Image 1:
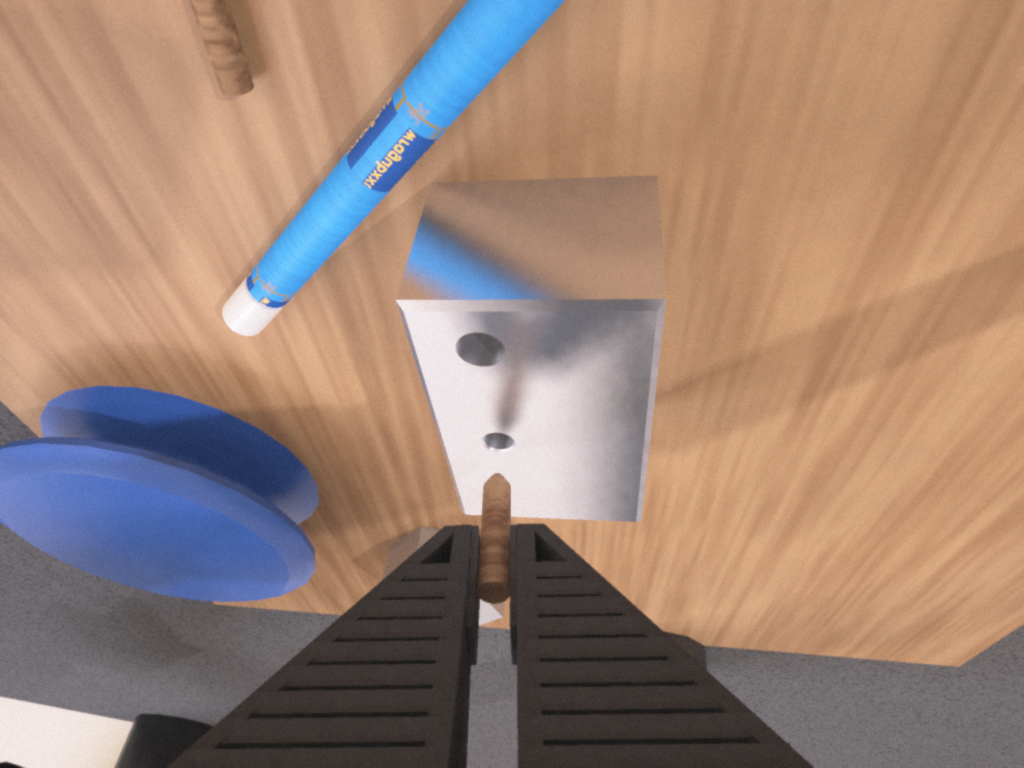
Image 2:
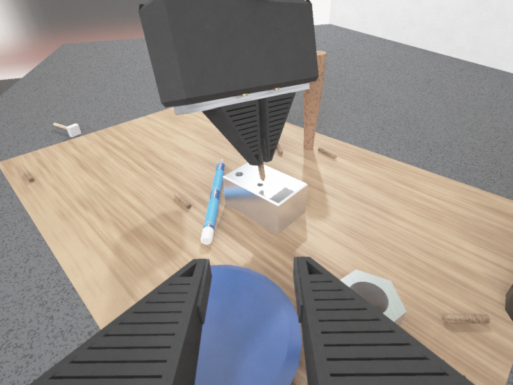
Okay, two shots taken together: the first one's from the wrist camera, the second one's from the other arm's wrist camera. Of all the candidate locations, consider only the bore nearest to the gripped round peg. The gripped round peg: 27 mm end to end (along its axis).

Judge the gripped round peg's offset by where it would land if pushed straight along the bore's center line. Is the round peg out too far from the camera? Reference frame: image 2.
No

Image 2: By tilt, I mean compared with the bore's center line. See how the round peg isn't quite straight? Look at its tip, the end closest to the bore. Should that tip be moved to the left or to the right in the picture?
Left

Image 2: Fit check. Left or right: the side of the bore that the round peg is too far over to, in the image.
Right

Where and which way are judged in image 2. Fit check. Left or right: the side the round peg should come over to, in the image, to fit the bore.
Left

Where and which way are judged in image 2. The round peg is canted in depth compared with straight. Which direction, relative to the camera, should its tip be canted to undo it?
Away from the camera

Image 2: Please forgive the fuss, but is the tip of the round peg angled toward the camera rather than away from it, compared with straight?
Yes

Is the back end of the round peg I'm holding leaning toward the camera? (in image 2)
No.
